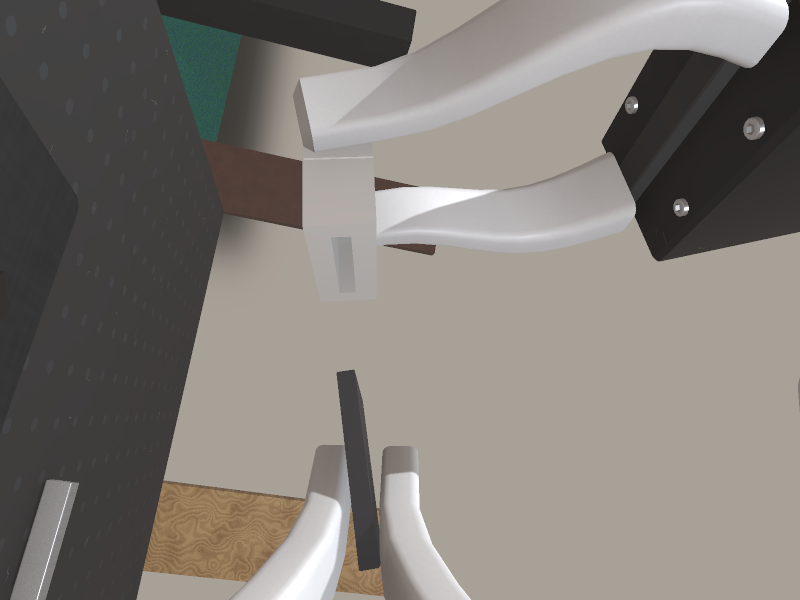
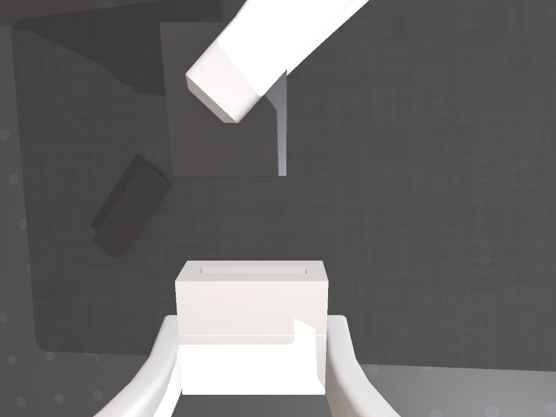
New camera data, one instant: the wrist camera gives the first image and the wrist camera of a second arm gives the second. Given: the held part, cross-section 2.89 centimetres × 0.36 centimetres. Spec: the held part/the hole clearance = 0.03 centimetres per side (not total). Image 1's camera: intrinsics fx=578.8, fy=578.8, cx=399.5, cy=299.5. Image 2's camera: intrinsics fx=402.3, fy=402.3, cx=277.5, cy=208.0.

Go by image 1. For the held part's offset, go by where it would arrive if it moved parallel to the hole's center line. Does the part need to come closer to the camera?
Yes.
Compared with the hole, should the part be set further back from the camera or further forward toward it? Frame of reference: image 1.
Further forward
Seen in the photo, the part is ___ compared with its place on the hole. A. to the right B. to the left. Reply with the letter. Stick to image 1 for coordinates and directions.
A
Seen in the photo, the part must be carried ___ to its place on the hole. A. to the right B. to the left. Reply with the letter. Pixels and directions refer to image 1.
B
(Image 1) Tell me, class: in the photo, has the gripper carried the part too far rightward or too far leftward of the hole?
It has carried it too far rightward.
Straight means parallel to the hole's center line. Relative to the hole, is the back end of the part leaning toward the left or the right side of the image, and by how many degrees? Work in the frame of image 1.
Toward the right side, 5 degrees
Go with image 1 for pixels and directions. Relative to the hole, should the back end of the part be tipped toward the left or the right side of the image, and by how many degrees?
Toward the left side, 5 degrees
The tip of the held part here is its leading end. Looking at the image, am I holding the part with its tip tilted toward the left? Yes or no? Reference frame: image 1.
Yes
